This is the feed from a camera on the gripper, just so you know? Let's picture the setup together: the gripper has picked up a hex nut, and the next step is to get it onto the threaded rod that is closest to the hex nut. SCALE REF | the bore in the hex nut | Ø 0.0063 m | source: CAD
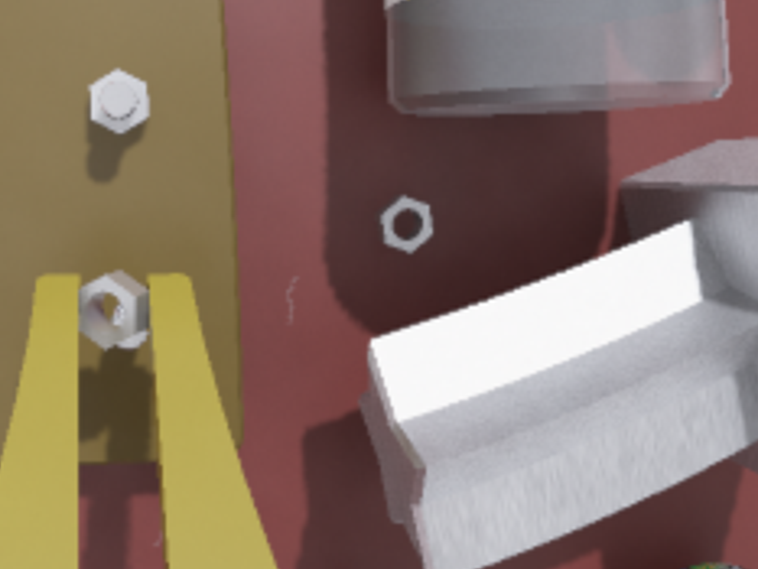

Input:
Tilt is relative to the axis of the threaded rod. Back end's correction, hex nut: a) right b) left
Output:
a

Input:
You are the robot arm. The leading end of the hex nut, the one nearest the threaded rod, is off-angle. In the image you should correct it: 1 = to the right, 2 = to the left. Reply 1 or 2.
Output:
2

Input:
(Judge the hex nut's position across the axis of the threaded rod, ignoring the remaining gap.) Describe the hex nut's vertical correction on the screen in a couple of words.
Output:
Move it down

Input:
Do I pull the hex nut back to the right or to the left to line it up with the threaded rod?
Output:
right

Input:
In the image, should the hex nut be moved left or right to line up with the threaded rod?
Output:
Right
